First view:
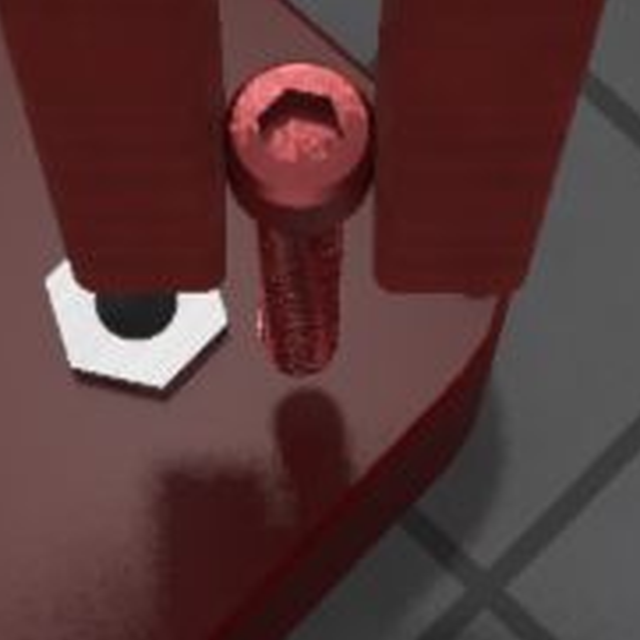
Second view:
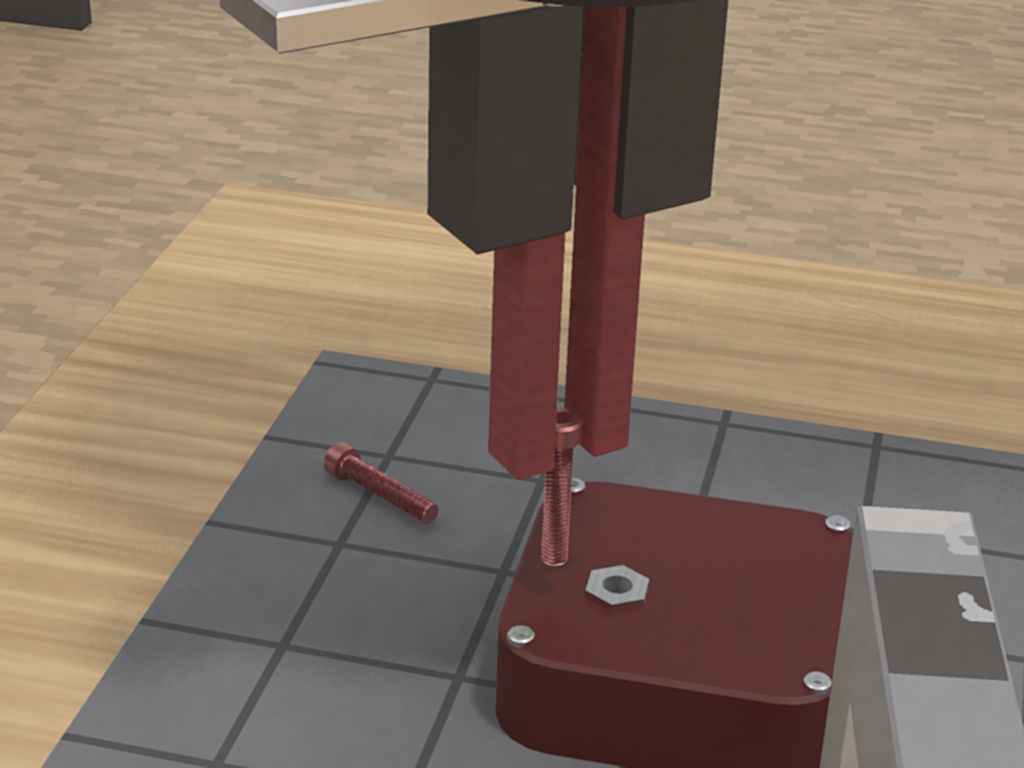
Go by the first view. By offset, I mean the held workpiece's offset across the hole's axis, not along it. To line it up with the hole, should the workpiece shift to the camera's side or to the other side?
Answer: the other side
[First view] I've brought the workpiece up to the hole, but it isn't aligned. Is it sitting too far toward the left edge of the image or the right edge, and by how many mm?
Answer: The right edge, 10.4 mm
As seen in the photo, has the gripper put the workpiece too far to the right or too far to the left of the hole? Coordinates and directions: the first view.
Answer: It has put it too far to the right.
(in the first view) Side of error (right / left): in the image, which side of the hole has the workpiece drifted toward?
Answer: Right
